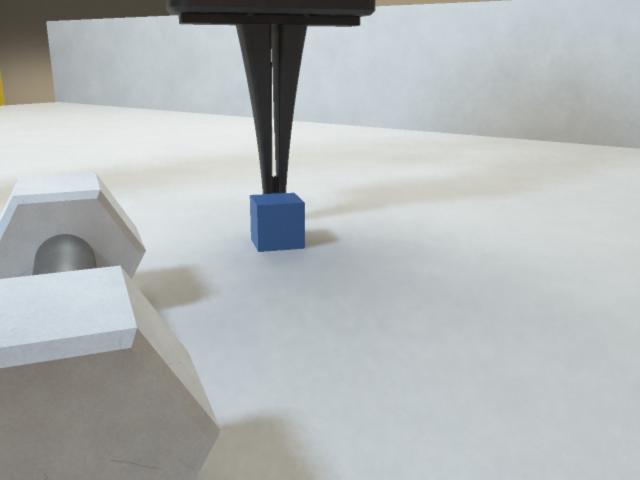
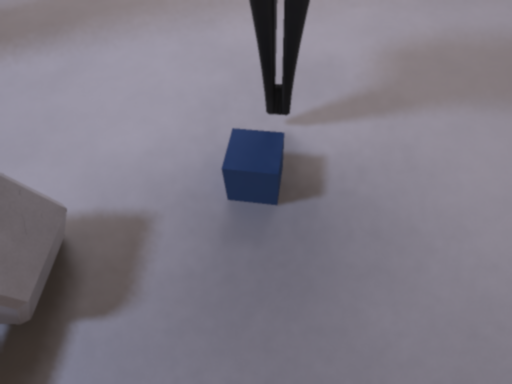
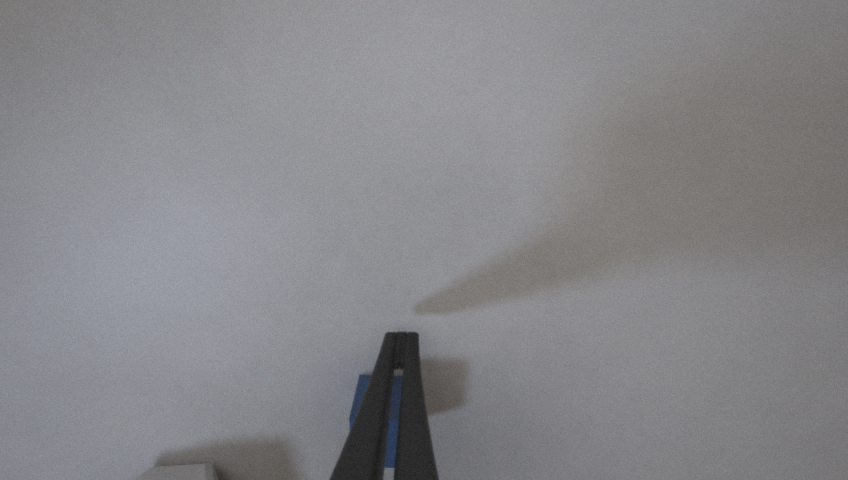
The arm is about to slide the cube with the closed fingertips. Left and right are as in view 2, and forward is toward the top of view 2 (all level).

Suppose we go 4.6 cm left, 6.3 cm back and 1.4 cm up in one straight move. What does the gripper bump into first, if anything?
The cube
